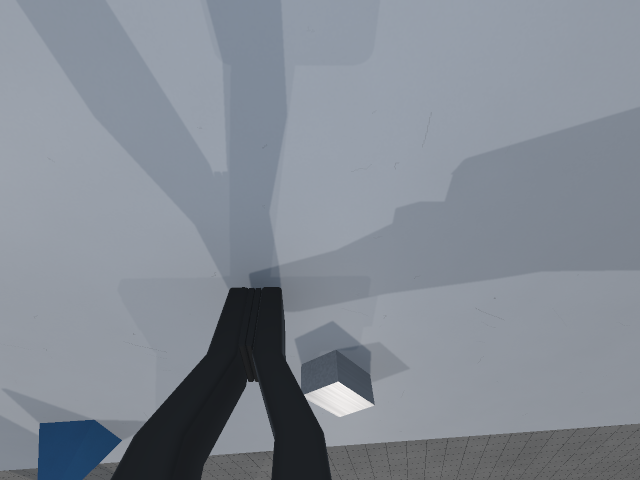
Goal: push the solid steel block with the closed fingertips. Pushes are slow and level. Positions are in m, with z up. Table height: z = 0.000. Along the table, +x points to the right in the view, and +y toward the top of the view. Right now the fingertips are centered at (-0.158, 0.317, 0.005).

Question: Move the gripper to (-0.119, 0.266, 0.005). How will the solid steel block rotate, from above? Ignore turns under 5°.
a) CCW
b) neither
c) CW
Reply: c
